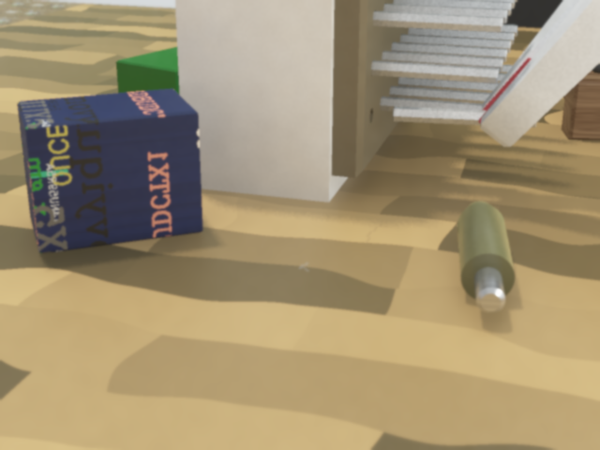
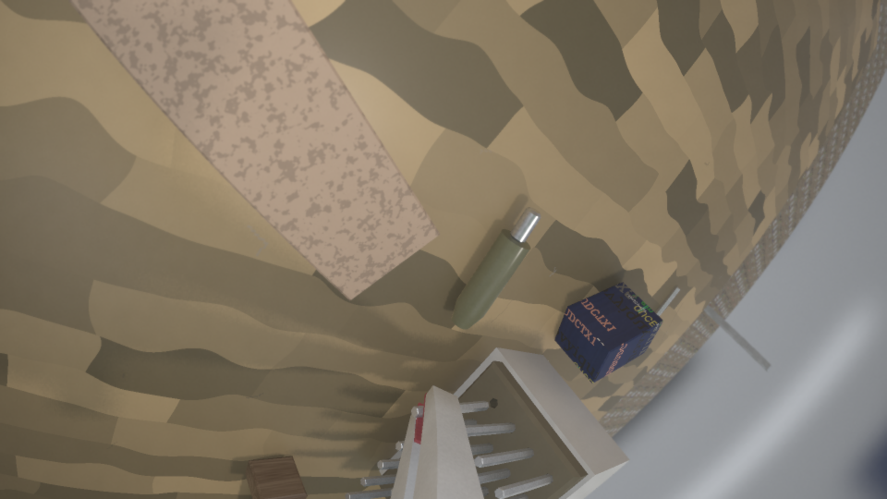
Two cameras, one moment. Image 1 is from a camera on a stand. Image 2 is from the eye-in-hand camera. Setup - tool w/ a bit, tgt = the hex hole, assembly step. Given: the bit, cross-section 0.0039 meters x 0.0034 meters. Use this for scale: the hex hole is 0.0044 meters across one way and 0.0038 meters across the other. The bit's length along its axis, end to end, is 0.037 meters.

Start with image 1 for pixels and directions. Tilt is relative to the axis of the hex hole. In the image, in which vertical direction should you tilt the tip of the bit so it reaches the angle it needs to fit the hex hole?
Up
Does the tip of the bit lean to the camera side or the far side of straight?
It leans to the camera side, by 5°.
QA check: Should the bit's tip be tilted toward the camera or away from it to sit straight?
The tip should be tilted 5° away from the camera.
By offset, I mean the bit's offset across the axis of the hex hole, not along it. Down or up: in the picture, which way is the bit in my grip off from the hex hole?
up
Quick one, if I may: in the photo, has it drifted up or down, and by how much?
Up, 1 mm
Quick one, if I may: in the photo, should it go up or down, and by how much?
Down, 1 mm
